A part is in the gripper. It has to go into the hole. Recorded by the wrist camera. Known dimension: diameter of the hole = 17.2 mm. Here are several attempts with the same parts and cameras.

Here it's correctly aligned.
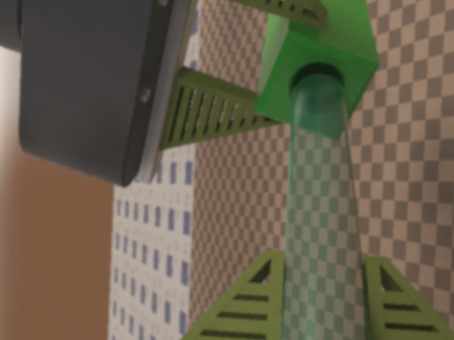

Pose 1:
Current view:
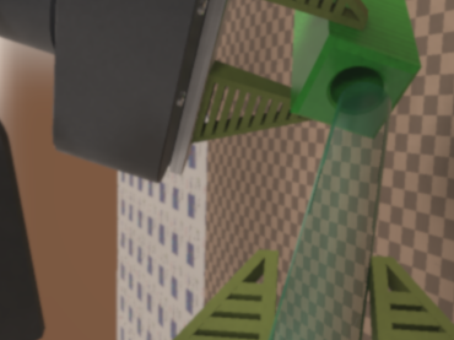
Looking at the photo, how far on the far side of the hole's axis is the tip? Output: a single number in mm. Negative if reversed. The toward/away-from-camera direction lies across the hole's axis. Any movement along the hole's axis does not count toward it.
2.0
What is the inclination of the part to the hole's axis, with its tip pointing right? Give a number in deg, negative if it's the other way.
8
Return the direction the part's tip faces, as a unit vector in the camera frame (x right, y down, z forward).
[0.28, -0.56, 0.78]

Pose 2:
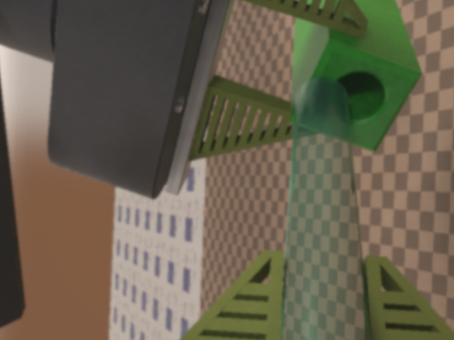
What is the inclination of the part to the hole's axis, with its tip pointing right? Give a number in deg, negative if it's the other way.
1
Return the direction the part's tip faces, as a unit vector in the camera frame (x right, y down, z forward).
[0.13, -0.59, 0.80]

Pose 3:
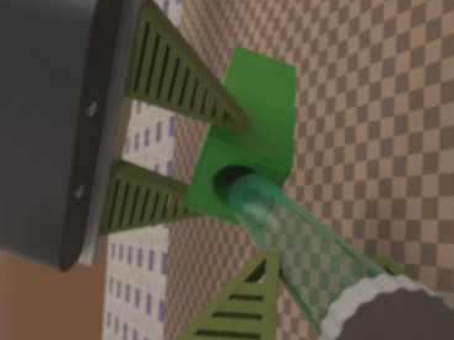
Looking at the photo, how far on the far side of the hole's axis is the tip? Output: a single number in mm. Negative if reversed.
-0.9
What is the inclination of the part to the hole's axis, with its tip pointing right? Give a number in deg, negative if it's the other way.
-12
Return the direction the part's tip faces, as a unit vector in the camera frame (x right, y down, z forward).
[-0.14, -0.18, 0.97]

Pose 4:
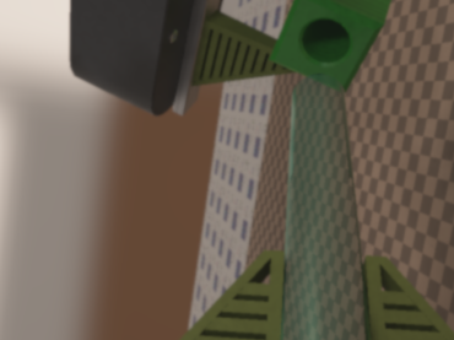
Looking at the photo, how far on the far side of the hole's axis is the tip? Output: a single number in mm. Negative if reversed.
1.8
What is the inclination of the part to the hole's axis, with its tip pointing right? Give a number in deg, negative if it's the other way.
-10
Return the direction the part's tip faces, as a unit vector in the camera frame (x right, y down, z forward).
[0.11, -0.60, 0.79]

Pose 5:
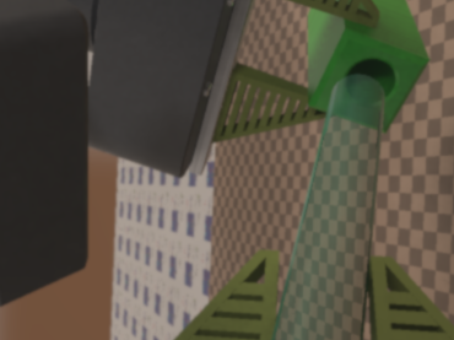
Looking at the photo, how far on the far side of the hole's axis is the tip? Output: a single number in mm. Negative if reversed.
-6.7
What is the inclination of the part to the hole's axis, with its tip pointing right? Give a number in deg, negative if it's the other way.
8
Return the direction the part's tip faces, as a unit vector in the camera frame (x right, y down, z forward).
[0.26, -0.59, 0.76]

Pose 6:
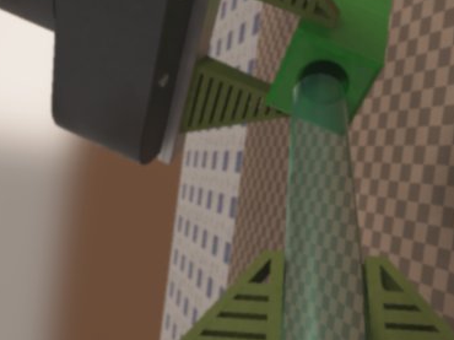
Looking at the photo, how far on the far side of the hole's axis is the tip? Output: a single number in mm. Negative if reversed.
-2.9
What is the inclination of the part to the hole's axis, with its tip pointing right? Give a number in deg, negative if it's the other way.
-8
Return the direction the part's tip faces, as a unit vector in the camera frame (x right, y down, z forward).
[0.11, -0.60, 0.79]

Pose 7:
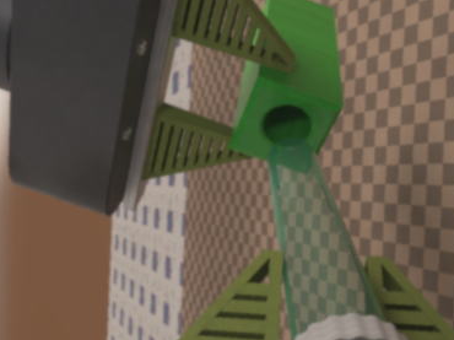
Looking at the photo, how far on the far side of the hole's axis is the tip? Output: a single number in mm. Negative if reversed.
5.0
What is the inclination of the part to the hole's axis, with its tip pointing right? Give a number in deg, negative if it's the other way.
-5
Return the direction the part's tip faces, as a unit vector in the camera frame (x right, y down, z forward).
[0.02, -0.34, 0.94]
